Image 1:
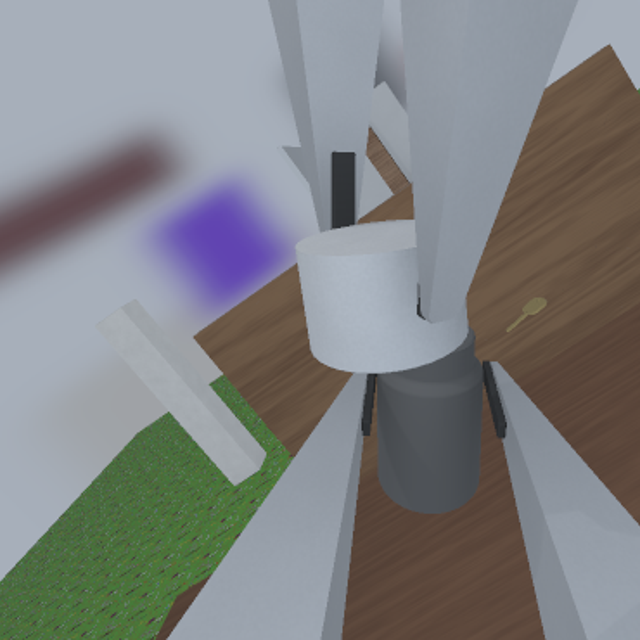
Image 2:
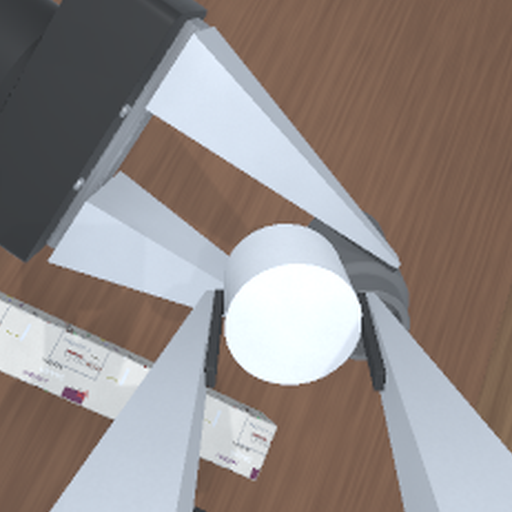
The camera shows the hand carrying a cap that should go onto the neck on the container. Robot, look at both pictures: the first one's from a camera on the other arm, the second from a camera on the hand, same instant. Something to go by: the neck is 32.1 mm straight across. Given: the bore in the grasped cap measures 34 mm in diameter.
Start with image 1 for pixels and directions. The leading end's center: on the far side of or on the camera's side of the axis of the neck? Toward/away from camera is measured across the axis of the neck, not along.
camera's side

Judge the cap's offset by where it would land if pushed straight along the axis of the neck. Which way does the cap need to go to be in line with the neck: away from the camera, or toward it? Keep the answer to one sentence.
It needs to go away from the camera.

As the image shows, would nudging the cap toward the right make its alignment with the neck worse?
No

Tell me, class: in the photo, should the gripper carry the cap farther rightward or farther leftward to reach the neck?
It should carry it farther rightward.

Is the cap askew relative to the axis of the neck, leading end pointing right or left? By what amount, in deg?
right, 6°

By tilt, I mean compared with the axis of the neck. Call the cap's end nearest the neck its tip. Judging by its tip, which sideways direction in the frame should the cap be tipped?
Left
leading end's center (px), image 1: [389, 332]
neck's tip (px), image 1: [430, 330]
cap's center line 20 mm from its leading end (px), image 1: [379, 251]
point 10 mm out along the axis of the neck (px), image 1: [430, 304]
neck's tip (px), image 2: [367, 327]
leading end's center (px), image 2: [282, 278]
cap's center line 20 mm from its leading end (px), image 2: [292, 317]
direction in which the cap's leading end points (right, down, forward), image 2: [-0.06, -0.25, 0.97]
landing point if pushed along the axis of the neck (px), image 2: [279, 240]
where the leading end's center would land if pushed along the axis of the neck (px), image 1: [390, 416]

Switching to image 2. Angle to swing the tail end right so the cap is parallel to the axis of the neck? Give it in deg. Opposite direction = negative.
-5
